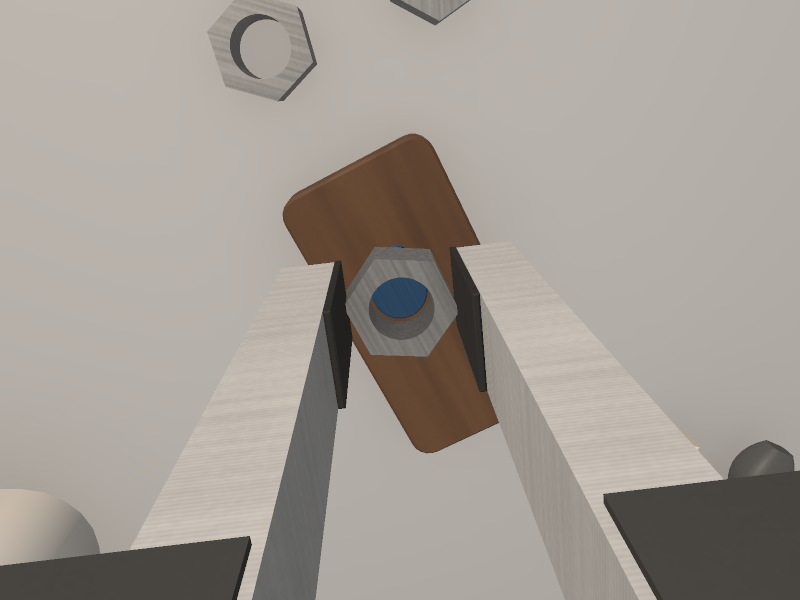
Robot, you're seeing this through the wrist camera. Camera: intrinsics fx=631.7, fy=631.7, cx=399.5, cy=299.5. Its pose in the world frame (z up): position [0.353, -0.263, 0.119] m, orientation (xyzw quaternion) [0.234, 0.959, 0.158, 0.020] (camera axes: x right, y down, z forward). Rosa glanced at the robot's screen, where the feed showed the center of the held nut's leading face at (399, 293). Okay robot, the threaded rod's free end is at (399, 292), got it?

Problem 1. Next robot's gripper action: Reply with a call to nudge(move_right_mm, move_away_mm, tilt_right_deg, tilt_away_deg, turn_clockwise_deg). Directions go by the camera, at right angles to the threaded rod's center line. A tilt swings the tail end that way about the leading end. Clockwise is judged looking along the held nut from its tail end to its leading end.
nudge(0.0, 0.0, 0, 0, 0)
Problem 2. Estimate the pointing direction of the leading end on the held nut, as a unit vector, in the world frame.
[0.00, 0.00, -1.00]
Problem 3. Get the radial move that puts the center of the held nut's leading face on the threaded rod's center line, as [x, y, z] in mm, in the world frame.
[0.0, 0.0, 0.0]
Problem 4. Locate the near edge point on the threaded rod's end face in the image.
(396, 266)
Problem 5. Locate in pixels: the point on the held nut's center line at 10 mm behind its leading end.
(401, 308)
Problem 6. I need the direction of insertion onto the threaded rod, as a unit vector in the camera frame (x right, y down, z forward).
[-0.04, -0.31, 0.95]
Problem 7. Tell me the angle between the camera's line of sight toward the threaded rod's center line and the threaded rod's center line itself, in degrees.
18 degrees
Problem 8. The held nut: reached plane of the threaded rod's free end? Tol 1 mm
yes
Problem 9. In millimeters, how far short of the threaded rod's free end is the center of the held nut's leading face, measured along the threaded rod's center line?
0 mm
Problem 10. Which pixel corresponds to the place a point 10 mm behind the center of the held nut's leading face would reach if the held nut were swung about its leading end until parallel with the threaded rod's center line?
(401, 308)
